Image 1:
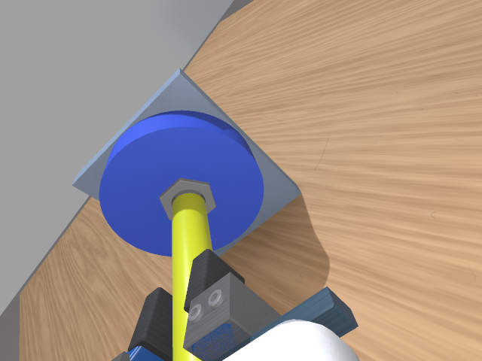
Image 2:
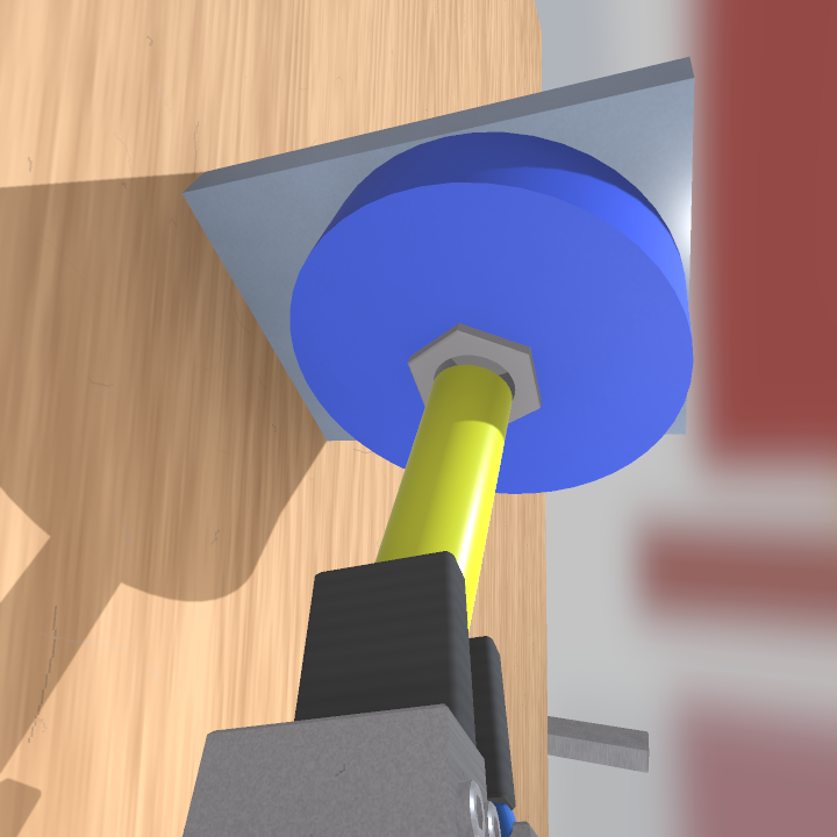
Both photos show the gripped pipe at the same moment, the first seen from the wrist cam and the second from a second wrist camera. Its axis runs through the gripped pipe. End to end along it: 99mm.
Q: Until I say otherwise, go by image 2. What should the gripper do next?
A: It's lined up and straight, so push it straight in.

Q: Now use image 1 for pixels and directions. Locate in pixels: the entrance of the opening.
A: (188, 203)

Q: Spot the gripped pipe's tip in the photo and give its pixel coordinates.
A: (188, 206)

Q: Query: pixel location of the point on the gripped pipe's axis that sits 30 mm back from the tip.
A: (191, 243)

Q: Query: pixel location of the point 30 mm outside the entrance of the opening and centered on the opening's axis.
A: (191, 239)

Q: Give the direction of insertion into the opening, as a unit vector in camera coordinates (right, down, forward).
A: [-0.19, -0.55, 0.81]

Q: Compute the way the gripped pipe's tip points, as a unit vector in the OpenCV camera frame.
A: [-0.19, -0.55, 0.81]

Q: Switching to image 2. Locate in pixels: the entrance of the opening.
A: (473, 386)

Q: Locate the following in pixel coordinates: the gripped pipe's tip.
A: (471, 395)

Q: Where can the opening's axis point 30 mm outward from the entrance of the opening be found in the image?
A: (448, 485)

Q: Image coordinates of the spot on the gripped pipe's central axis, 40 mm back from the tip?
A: (435, 538)

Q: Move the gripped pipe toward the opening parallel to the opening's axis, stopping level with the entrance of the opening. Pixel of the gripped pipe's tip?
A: (473, 386)

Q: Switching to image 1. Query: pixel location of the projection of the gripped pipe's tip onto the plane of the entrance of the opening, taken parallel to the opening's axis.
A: (188, 203)
